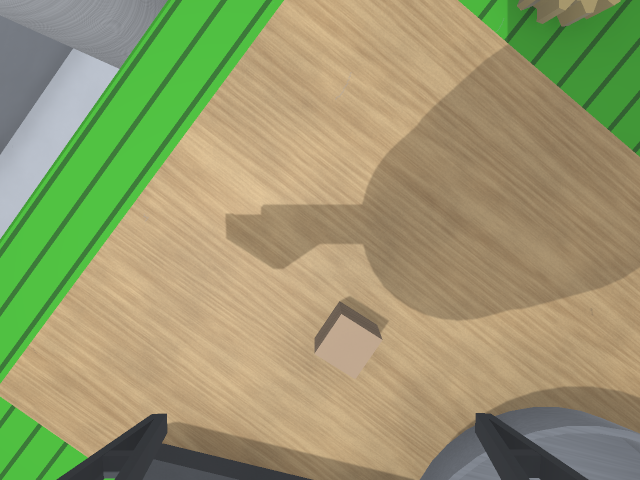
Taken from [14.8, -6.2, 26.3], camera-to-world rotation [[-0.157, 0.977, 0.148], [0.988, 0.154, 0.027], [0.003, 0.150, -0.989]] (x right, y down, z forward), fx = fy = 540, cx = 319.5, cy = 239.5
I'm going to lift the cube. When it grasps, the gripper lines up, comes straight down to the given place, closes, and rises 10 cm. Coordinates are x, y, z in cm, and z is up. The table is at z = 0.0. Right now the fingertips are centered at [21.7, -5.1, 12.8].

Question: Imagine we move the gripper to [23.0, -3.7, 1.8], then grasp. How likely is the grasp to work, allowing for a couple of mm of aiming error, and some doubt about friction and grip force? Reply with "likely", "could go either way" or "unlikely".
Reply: likely
